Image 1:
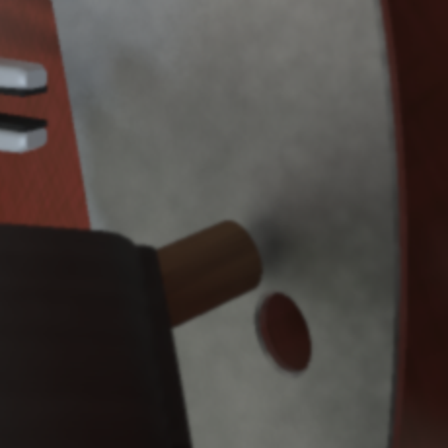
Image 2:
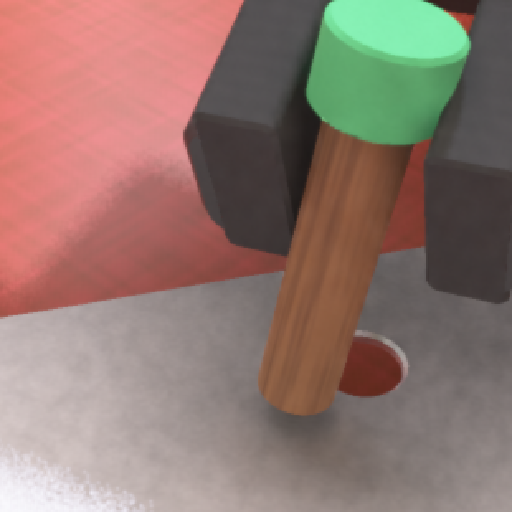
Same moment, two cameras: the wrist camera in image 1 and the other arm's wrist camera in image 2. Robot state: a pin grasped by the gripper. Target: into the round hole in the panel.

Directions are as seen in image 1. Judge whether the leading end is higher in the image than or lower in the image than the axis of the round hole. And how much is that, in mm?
Higher, 10.7 mm

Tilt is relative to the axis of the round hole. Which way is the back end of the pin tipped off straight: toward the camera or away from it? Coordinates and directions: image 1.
The back end is tipped away from the camera.

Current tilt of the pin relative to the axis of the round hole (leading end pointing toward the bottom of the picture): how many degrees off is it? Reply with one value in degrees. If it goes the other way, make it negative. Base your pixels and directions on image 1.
-7
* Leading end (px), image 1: [238, 255]
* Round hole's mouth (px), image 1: [281, 334]
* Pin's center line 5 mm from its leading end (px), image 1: [205, 270]
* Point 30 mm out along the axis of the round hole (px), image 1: [54, 413]
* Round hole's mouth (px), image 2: [361, 362]
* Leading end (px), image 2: [296, 386]
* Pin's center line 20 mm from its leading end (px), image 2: [335, 248]
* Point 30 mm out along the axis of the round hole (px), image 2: [395, 157]
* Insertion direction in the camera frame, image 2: [-0.04, 0.72, 0.69]
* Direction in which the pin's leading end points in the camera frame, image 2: [-0.16, 0.75, 0.65]
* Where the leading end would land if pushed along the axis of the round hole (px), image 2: [294, 402]
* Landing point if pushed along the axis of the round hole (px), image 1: [256, 250]

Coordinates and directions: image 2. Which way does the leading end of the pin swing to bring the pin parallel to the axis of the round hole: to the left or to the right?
Right
